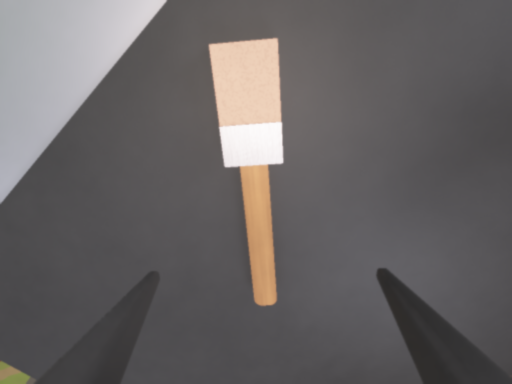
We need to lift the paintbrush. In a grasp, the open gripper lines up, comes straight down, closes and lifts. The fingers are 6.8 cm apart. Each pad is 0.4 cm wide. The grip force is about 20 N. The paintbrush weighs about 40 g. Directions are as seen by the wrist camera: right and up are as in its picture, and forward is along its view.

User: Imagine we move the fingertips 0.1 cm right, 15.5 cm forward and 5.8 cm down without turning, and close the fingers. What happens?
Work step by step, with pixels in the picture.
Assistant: Open fingertips: (220, 291) and (301, 290)
Their height above the table: 0.3 cm
Way in: clear.
The fingers overlap it by 0.9 cm from their tips.
Width at the pads: 1.7 cm
Once gripped, the pads press on it head-on.
Weight: about 40 g
Center of mass: (255, 174), 10.7 cm horizontally from the middle of where it's gripped
The pads can hold that.
Answer: It's held firmly, and lifts cleanly.

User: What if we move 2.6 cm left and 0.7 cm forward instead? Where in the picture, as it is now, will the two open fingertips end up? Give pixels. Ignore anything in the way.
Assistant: (90, 269) and (290, 266)

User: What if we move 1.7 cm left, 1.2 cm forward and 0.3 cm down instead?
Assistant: (123, 274) and (314, 271)

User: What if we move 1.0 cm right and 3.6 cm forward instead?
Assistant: (208, 252) and (364, 249)
